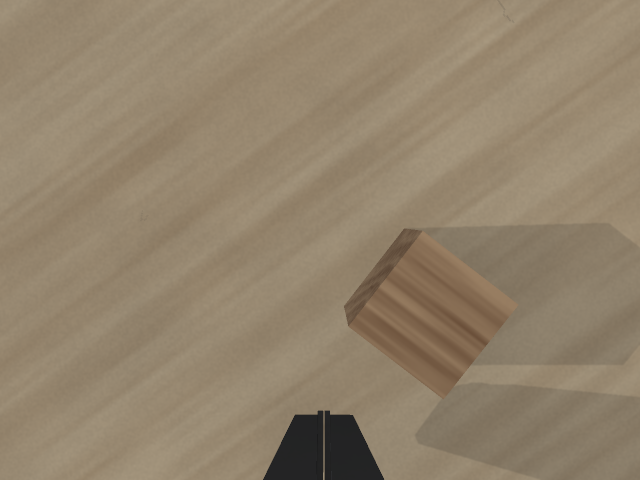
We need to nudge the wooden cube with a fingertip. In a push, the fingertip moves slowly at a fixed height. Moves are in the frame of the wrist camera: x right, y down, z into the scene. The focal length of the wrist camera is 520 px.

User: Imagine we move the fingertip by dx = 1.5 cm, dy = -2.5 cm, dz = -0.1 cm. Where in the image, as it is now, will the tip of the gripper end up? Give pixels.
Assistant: [404, 302]

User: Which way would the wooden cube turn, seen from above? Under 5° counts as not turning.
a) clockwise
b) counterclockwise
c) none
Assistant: a

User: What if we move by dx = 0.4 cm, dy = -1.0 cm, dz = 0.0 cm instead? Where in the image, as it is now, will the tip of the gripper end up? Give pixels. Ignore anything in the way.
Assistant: [344, 385]
